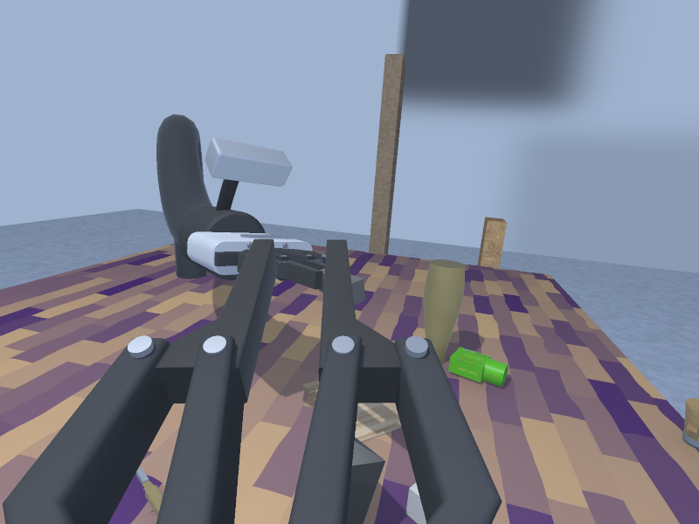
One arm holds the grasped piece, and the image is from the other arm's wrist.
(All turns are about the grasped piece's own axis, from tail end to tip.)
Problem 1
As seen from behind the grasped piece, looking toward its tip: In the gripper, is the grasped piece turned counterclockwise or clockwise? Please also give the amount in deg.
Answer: Clockwise, 14°
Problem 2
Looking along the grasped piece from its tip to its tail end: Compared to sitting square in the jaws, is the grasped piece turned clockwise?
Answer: No
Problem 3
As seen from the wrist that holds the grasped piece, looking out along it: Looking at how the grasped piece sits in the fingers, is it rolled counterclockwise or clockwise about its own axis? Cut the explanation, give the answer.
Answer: Clockwise
